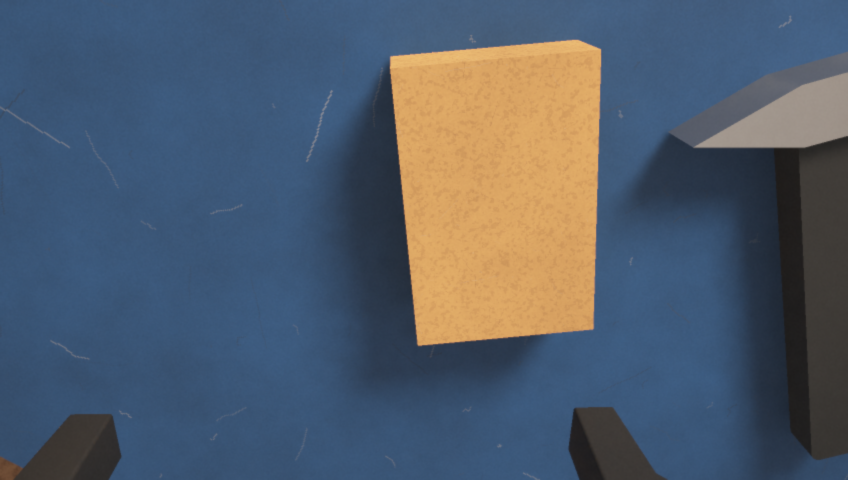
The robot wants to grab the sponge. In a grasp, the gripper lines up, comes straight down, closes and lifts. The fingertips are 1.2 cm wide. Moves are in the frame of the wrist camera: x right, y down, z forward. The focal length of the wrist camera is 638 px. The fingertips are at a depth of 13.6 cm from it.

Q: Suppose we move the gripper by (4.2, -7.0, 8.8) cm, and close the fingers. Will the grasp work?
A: Yes.

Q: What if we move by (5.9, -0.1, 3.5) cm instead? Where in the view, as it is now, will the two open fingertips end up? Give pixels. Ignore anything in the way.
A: (403, 392) and (759, 388)

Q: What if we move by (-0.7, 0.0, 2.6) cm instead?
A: (139, 405) and (520, 400)

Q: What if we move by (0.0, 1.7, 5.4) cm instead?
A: (205, 439) and (529, 434)

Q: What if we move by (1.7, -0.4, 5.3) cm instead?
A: (262, 365) and (586, 362)
